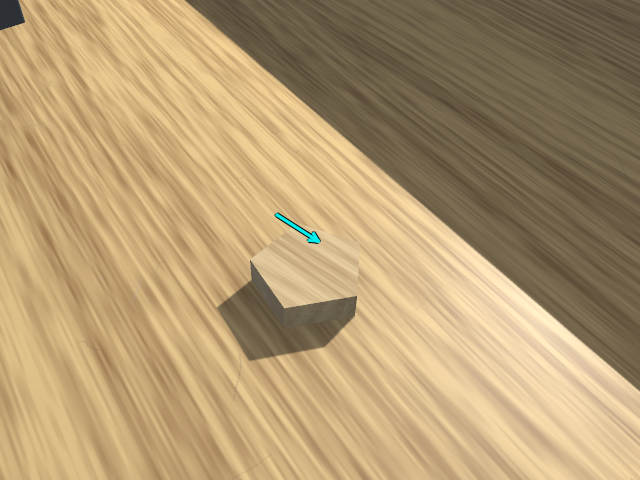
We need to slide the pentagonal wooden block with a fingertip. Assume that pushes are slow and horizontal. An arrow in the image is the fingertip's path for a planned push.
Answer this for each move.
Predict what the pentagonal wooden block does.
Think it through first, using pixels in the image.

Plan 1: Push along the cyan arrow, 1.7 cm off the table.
Center of mass: [309, 274]
Path: [276, 214] to [318, 241]
Looking along the push, its line passes 2.4 cm left of the center of mass.
Pushing on the left turns it clockwise.
Answer: It slides, and turns clockwise by about 25° (seen from above).
